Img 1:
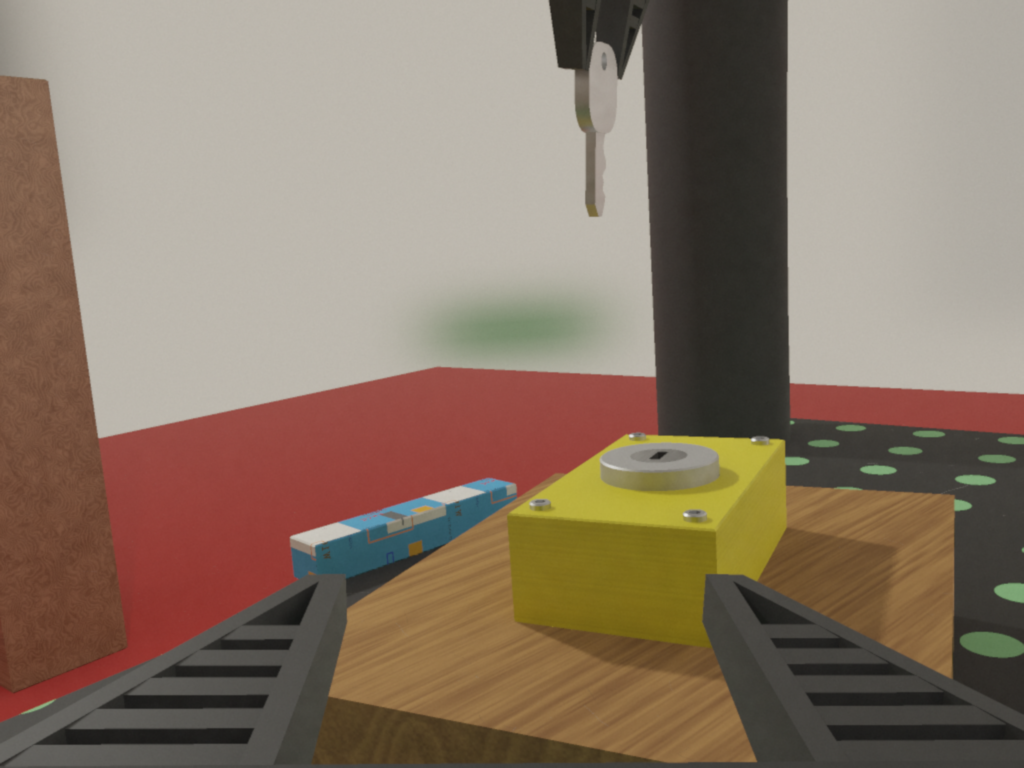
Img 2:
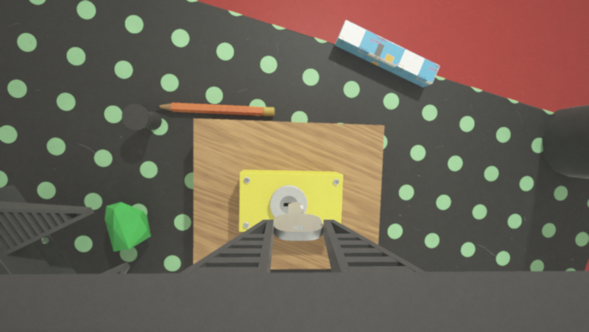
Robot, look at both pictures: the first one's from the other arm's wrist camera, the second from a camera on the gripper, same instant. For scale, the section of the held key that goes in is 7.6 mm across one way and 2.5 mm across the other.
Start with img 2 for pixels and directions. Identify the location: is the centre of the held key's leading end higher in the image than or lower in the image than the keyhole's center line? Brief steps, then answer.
Tip at (295, 204), keyhole at (288, 204)
Gap along the axis ≈ 57.5 mm
Pushed straight in, it lands at (289, 187)
Its miss has a component of 17.2 px toward the top of the picture
Scale that way ≈ 1.33 px/mm
Offset = 17.2 / 1.33 = 12.9 mm
=> higher
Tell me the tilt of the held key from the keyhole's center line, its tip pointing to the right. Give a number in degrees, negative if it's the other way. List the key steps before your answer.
Tip at (295, 204)
30 mm back along its center line: (298, 227)
If it were straight, that would be at (301, 221)
The difference has a component of 3.5 px to the left
At about 2.47 px/mm, that's 3.5 / 2.47 = 1.4 mm
Its back end leans asin(1.4 / 30) = 3° that way, so its tip points to the right
=> +3
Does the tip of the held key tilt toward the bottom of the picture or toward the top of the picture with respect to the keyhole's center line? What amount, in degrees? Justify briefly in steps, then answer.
Tip at (295, 204)
30 mm back along its center line: (298, 227)
If it were straight, that would be at (301, 221)
The difference has a component of 6.0 px toward the bottom of the picture
At about 2.44 px/mm, that's 6.0 / 2.44 = 2.5 mm
Its back end leans asin(2.5 / 30) = 5° that way, so its tip points toward the top of the picture
=> up, 5 degrees
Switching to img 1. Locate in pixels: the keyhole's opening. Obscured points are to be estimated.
(658, 455)
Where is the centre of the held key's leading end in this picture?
(595, 216)
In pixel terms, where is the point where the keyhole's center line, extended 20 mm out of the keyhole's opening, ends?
(655, 373)
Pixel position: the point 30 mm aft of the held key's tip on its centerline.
(596, 83)
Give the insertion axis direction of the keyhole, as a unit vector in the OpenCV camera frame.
[0.07, 0.99, 0.15]
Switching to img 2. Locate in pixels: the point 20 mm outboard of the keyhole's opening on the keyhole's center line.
(290, 211)
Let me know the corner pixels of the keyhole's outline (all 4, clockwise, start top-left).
(283, 202), (294, 203), (294, 206), (283, 206)
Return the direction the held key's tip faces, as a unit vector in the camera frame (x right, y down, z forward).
[-0.03, -0.15, 0.99]
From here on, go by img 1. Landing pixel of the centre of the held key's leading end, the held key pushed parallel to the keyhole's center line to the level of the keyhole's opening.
(608, 453)
